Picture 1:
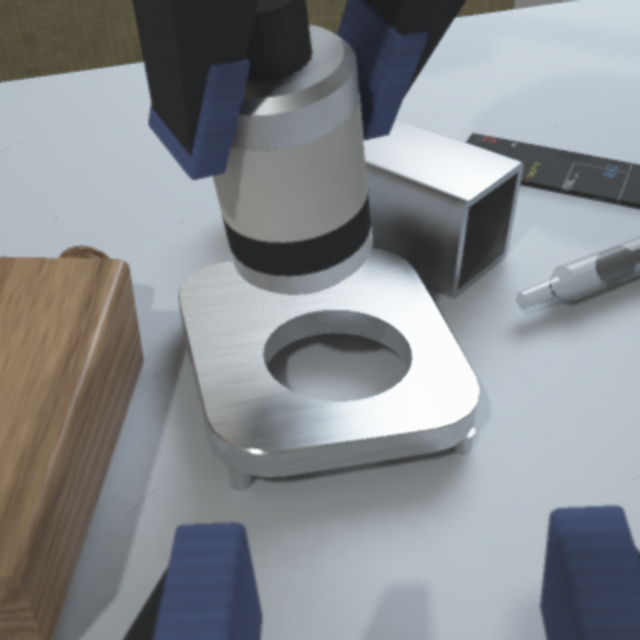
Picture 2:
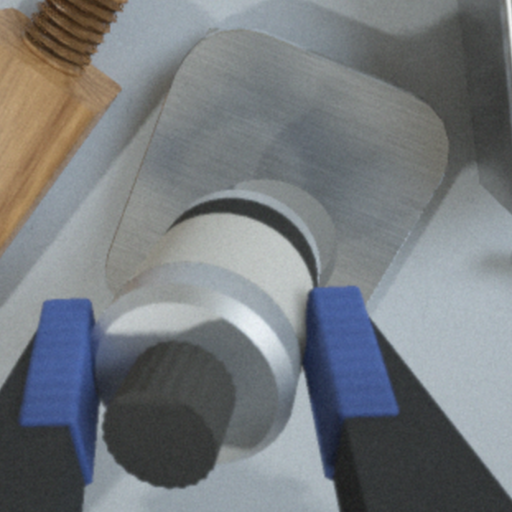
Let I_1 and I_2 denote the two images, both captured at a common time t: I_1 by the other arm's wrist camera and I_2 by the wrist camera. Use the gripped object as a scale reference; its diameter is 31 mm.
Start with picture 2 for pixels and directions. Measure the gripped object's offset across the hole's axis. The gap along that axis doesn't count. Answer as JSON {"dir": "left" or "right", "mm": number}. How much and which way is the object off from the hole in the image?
{"dir": "left", "mm": 4.1}
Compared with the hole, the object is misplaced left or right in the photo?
Left
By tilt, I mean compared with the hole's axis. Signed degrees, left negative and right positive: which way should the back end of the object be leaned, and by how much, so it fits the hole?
+10°
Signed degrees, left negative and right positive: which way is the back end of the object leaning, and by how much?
-10°
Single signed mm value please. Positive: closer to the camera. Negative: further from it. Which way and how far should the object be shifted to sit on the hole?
-8.3
